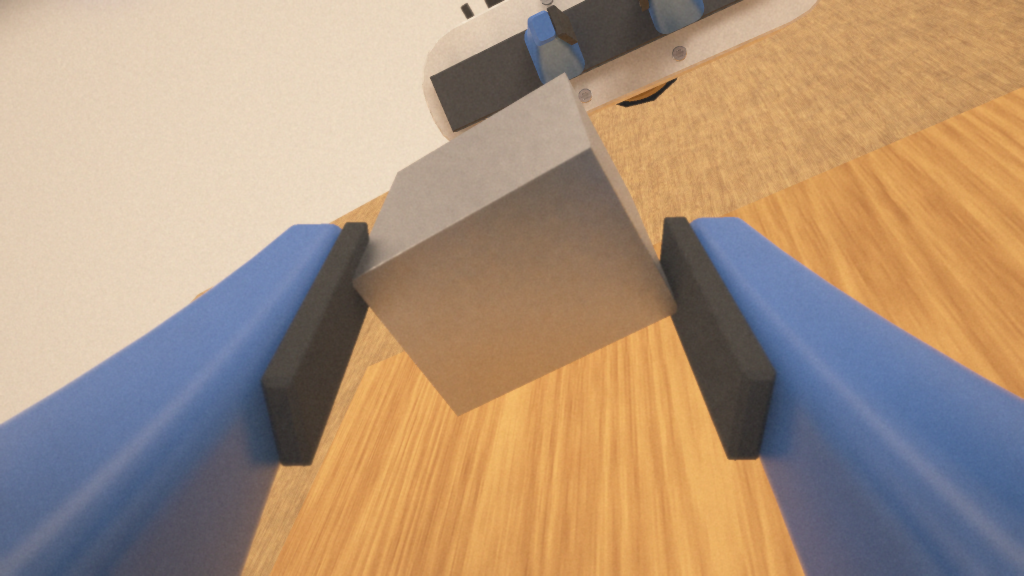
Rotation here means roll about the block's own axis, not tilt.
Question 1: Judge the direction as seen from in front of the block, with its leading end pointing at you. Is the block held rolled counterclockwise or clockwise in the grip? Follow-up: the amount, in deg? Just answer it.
Clockwise, 29.7°

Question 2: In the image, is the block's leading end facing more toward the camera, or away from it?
Away

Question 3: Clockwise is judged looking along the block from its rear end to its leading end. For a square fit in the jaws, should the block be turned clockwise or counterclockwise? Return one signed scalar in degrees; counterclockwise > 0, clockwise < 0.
-29.7

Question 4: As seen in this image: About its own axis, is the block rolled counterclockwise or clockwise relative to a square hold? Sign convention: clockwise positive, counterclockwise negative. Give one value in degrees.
-29.7

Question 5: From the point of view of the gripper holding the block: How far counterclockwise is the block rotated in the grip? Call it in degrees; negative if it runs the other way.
29.7
